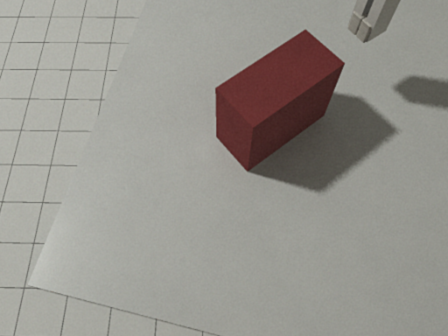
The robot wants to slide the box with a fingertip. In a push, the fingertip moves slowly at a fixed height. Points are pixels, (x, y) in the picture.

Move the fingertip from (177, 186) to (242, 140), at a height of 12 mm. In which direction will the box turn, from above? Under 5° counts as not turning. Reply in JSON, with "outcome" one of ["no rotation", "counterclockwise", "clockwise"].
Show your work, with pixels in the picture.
In the picture, it goes mostly right.
The center of mass is at (275, 103). Projected to the push's height, it's at (272, 117).
The push's line passes through the center of mass.
Pushing right, through the center of mass, slides it with almost no turn.
Answer: {"outcome": "no rotation"}
